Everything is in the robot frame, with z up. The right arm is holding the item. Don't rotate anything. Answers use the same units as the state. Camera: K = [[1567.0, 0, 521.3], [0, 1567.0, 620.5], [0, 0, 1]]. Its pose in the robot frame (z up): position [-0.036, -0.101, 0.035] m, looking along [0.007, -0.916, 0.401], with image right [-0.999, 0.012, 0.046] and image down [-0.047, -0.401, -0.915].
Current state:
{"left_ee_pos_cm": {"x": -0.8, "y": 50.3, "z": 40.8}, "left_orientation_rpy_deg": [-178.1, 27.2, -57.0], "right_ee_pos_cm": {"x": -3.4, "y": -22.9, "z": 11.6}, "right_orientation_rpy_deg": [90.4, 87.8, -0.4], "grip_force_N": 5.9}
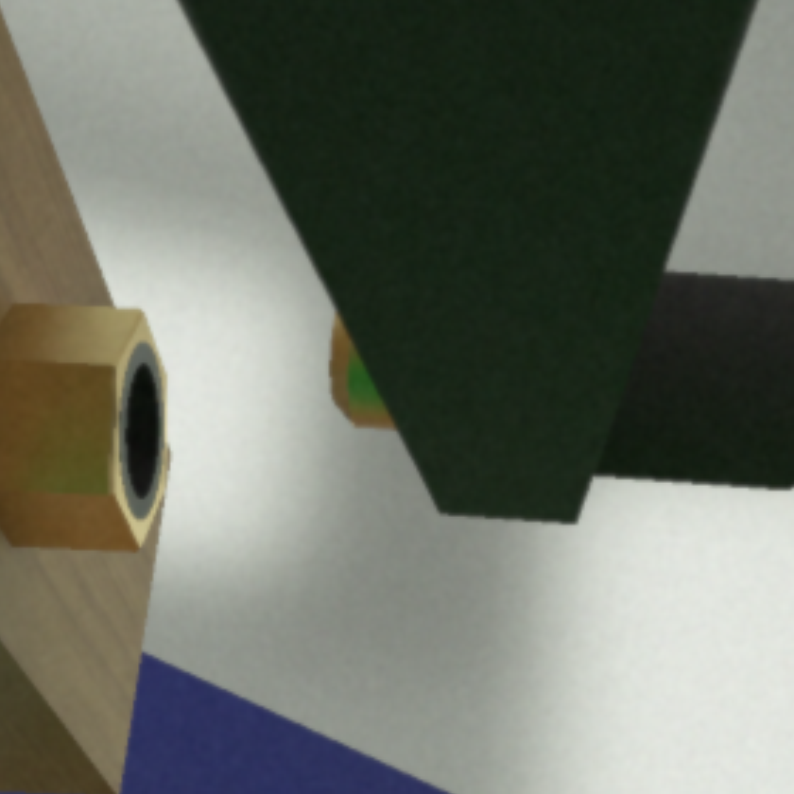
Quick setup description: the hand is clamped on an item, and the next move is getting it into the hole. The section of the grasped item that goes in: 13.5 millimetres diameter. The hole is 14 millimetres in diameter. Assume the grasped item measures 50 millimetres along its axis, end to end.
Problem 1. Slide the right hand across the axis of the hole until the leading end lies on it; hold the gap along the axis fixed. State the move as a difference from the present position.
{"x": 0.0, "y": -1.5, "z": 0.0}
